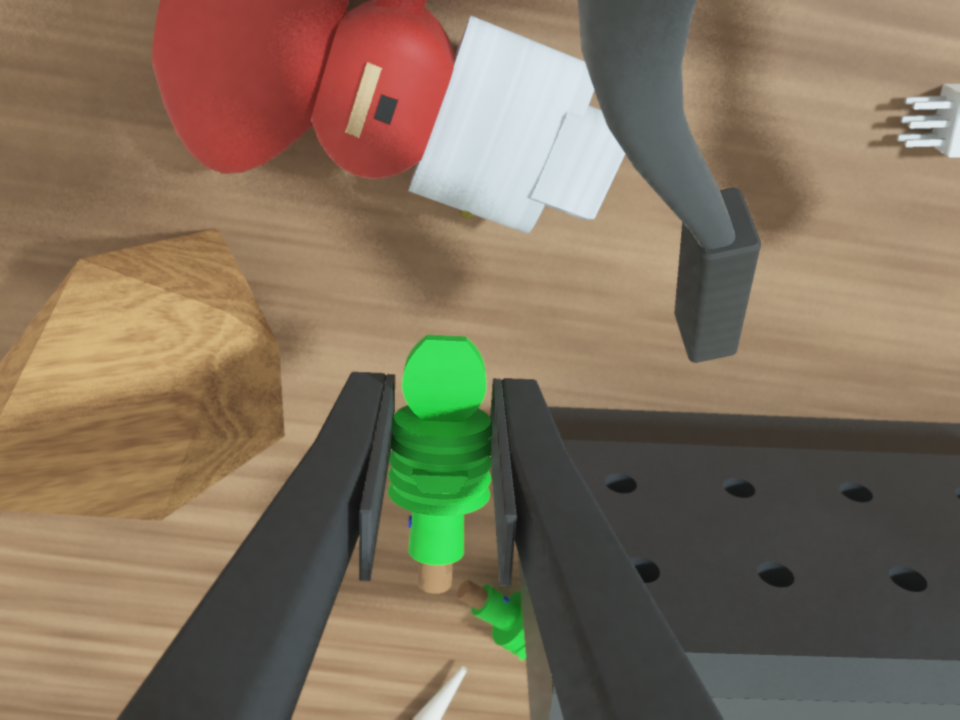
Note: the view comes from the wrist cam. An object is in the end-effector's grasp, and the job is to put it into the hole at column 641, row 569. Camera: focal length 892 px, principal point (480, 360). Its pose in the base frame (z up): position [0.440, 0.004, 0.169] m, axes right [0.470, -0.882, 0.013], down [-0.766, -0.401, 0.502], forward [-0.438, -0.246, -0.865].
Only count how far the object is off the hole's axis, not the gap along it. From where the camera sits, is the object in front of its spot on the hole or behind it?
in front

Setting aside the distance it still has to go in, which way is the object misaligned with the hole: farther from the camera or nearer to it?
Nearer

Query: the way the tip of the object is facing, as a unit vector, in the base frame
[-0.89, -0.40, 0.21]

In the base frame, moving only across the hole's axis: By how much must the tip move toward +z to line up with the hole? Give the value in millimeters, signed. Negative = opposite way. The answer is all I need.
-7

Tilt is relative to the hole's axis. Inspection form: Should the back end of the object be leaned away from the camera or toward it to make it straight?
The back end should be leaned 11.8° toward the camera.

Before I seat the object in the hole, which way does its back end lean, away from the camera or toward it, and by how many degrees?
Away from the camera, by 11.8 degrees.

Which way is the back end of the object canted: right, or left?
It's canted left.

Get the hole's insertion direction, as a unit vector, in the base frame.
[-0.91, -0.42, 0.00]

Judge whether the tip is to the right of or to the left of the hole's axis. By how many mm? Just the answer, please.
left, 32 mm

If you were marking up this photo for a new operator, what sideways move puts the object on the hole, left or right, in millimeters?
Right, 32 mm

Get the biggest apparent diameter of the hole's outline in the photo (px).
37 px

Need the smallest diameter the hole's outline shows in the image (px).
25 px

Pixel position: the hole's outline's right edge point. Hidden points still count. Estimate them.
(660, 572)

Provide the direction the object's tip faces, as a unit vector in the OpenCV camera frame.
[-0.06, 0.95, 0.31]

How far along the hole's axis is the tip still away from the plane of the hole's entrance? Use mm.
2 mm

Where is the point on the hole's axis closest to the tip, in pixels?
(643, 558)

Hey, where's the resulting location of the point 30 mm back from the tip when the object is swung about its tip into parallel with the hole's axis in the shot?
(441, 420)

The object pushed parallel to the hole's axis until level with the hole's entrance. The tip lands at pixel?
(433, 595)
